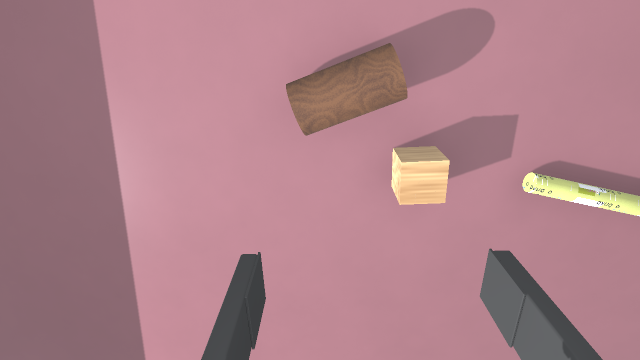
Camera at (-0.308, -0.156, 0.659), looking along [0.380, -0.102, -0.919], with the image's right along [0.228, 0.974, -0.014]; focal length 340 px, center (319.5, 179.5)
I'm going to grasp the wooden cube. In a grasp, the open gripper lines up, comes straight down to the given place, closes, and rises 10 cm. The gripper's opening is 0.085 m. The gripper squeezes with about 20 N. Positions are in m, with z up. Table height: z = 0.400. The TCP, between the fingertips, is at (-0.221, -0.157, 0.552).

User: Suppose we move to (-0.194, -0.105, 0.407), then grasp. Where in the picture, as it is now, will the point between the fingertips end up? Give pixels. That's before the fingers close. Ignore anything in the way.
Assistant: (420, 171)

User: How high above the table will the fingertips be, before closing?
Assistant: 0.007 m

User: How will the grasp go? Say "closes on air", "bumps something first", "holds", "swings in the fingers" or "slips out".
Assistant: holds
